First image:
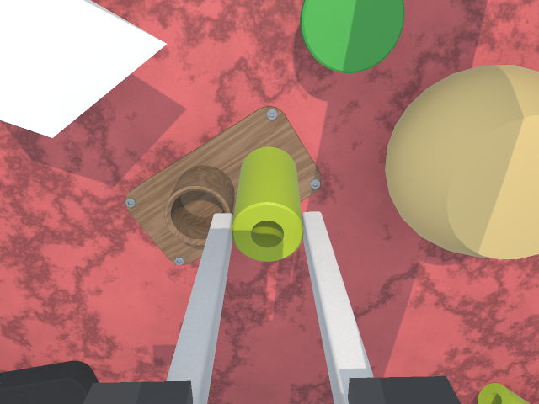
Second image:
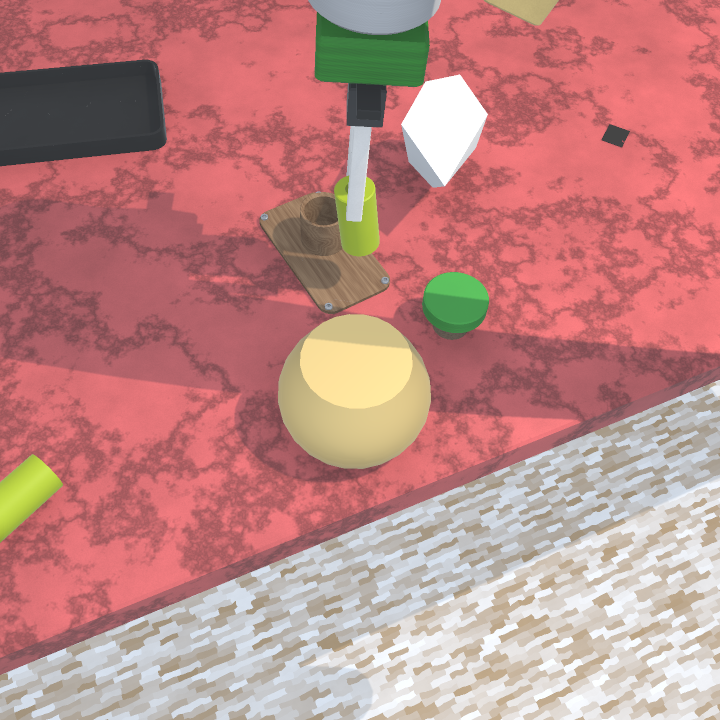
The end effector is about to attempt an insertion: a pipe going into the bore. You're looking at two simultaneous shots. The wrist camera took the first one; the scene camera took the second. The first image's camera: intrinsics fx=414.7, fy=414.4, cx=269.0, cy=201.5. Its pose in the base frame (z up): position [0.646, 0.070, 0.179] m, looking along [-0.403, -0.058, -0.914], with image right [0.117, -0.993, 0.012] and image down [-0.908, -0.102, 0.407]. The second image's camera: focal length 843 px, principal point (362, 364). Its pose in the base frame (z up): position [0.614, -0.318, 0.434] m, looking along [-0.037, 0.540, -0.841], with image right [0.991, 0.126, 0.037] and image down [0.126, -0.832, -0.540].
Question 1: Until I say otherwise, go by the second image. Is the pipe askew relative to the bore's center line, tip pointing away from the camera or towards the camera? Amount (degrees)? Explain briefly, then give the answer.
If it were straight, the pipe would be seen about 41° from end-on
It's seen about 42° from end-on
Its rear end leans 42 - 41 = 1° away from the camera, so its tip points towards the camera
=> towards, 1 degree
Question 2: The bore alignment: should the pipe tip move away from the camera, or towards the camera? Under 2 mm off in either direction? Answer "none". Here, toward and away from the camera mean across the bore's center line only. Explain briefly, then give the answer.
The second image: tip at (360, 241), bore at (323, 209)
The first image: tip at (268, 173), bore at (197, 216)
Let g be the gap along the axis, d the offset away from the second image's camera, and s the offset to the right in the second image
s ≈ 26.0 mm
In the second image it looks -21.7 mm out along the axis: 0.68 g + 0.73 d - 0.02 s = -21.7
In the first image it looks 24.6 mm across the axis (right is positive): -0.94 d - 0.35 s = 24.6
Solving: g = 7.3 mm, d = -35.9 mm
=> away
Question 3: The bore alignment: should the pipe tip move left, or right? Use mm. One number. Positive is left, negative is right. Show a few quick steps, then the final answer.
Tip at (360, 241), bore at (323, 209)
Gap along the axis ≈ 7.6 mm
Pushed straight in, it lands at (360, 249)
Its miss has a component of 37.3 px right
Scale that way ≈ 1.43 px/mm
Offset = 37.3 / 1.43 = 26.1 mm
=> 26.1
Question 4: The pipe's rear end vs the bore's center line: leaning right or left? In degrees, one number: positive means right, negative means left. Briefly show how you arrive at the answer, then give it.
Tip at (360, 241)
10 mm back along its center line: (359, 231)
If it were straight, that would be at (360, 231)
The difference has a component of 1.6 px left
At about 1.5 px/mm, that's 1.6 / 1.5 = 1.1 mm
Its rear end leans asin(1.1 / 10) = 6° that way, so its tip points right
=> -6
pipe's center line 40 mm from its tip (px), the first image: (267, 219)
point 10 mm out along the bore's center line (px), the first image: (194, 226)
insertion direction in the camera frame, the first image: [-0.01, -0.41, 0.91]
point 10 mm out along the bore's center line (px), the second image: (323, 199)
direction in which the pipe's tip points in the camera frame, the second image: [0.07, 0.56, 0.83]
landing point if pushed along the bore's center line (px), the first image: (268, 167)
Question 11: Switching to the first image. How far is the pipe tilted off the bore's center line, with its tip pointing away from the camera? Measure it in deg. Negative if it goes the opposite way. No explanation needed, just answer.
-6
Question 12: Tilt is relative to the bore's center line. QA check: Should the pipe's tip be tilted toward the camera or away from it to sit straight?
The tip should be tilted 6° away from the camera.
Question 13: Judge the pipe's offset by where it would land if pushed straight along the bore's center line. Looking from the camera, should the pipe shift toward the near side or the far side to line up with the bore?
Far side
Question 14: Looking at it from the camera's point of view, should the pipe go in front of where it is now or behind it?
behind
